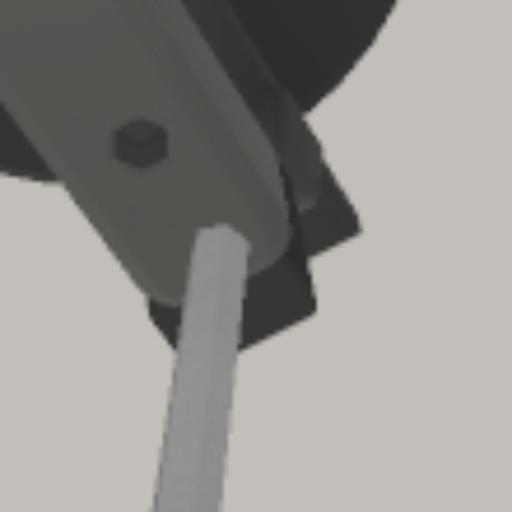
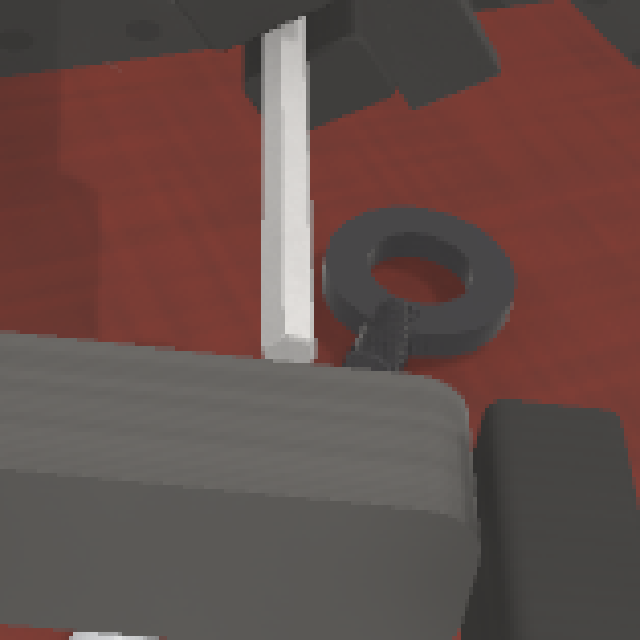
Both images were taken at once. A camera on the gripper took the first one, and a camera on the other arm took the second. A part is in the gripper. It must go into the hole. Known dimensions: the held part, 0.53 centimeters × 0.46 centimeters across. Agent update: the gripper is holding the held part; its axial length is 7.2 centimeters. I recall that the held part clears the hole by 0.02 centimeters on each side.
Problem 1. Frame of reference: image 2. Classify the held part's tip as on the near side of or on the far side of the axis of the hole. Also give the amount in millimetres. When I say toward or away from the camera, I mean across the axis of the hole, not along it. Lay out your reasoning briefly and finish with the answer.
Image 2: tip at (288, 355), hole at (217, 419)
Image 1: tip at (220, 246), hole at (141, 146)
Let g be the gap along the axis, d the offset away from image 2's camera, and s the offset to the right in image 2
s ≈ 5.7 mm
In image 2 it looks 6.2 mm out along the axis: 0.71 g - 0.7 d + 0.02 s = 6.2
In image 1 it looks 6.4 mm across the axis (right is positive): 0.91 d + 0.42 s = 6.4
Solving: g = 12.9 mm, d = 4.4 mm
=> Far side, 4.4 mm

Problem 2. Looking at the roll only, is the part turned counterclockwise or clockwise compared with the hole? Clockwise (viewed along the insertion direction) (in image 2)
Clockwise

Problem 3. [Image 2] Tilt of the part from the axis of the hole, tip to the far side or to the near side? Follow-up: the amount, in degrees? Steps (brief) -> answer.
Tip at (288, 355)
30 mm back along its center line: (285, 134)
If it were straight, that would be at (297, 164)
The difference has a component of 30.7 px to the near side
At about 7.73 px/mm, that's 30.7 / 7.73 = 4.0 mm
Its tail end leans asin(4.0 / 30) = 8° that way, so its tip points to the far side
=> Far side, 8 degrees

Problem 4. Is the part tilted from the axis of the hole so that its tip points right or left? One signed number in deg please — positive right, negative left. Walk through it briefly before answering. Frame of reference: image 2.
Tip at (288, 355)
30 mm back along its center line: (285, 134)
If it were straight, that would be at (297, 164)
The difference has a component of 14.4 px left
At about 9.41 px/mm, that's 14.4 / 9.41 = 1.5 mm
Its tail end leans asin(1.5 / 30) = 3° that way, so its tip points right
=> 3

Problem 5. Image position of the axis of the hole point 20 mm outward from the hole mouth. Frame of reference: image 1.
(149, 262)

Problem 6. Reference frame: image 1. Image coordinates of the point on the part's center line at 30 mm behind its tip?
(191, 467)

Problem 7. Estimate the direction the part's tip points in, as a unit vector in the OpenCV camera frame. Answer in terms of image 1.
[0.04, -0.58, 0.81]

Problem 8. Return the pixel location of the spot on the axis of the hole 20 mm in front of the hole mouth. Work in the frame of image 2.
(232, 264)

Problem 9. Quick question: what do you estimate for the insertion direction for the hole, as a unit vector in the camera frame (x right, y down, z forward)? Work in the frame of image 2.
[-0.01, 0.58, -0.82]

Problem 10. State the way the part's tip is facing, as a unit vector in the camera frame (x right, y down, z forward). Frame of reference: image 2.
[0.03, 0.68, -0.73]

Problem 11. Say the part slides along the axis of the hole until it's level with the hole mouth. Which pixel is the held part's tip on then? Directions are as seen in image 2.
(283, 461)

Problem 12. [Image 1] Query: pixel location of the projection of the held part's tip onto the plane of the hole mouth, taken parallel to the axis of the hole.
(210, 172)

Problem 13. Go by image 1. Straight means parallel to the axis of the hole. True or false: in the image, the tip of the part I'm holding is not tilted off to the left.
True

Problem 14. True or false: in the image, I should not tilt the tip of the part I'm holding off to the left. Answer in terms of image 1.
False
